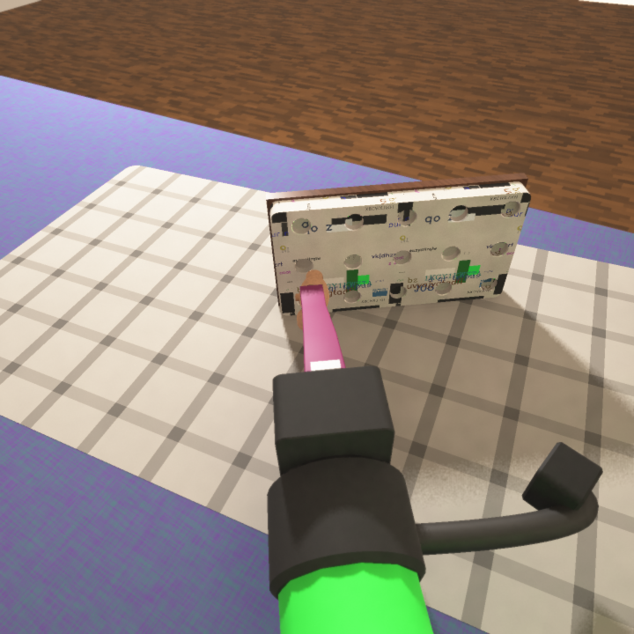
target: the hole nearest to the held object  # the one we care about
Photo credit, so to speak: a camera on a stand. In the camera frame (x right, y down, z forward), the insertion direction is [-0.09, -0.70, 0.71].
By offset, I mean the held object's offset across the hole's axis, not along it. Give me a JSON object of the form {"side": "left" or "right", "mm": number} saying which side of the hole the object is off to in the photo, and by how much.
{"side": "right", "mm": 7}
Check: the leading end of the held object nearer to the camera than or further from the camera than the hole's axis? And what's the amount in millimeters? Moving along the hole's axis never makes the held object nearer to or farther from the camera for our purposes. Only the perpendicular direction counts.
1 mm further
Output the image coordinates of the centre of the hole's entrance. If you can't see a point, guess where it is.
[303, 266]
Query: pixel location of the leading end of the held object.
[314, 276]
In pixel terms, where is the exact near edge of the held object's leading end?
[313, 269]
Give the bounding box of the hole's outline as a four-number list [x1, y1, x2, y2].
[295, 259, 312, 273]
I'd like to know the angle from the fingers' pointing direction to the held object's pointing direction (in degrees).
6.0
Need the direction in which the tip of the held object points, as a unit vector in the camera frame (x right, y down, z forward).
[0.01, -0.71, 0.71]
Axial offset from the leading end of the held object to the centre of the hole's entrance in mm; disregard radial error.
11 mm
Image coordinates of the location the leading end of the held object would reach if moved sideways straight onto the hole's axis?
[305, 276]
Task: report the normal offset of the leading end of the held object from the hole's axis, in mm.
7
